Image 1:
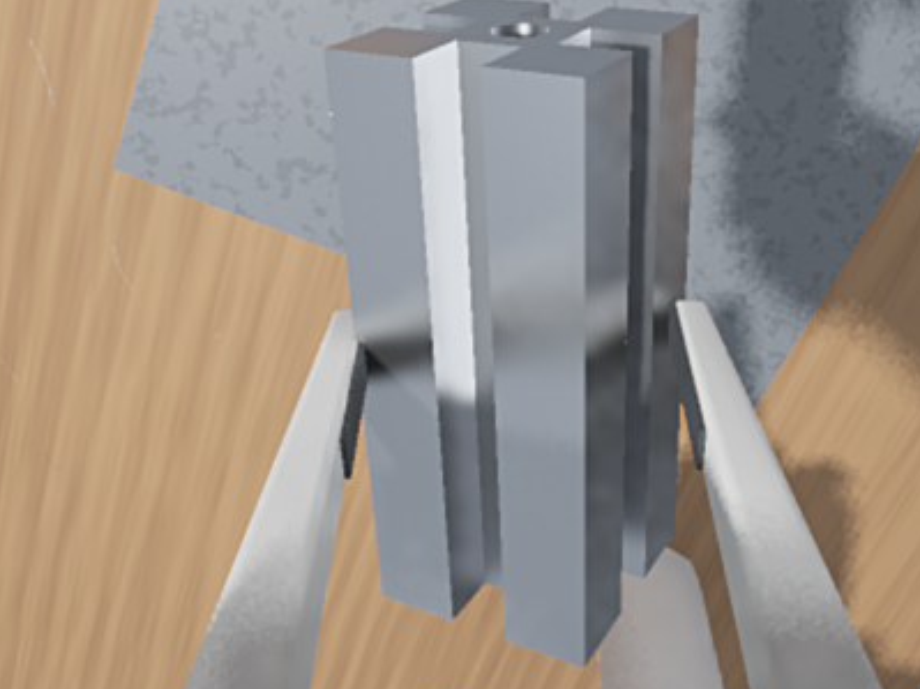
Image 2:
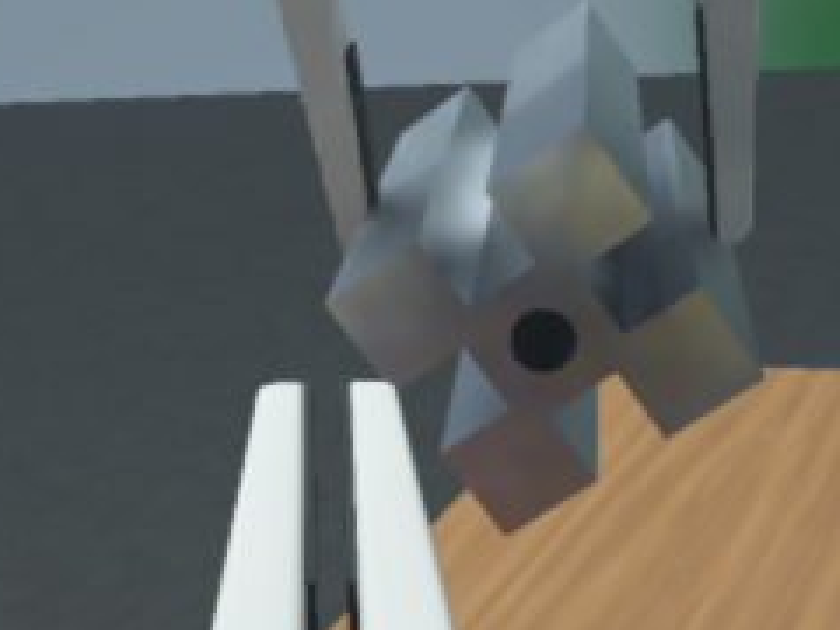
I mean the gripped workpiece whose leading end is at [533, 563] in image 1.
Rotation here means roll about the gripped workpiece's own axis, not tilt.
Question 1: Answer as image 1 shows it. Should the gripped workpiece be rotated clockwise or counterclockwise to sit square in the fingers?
Counterclockwise
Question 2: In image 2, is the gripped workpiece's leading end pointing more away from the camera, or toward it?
Toward
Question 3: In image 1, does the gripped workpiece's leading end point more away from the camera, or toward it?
Away
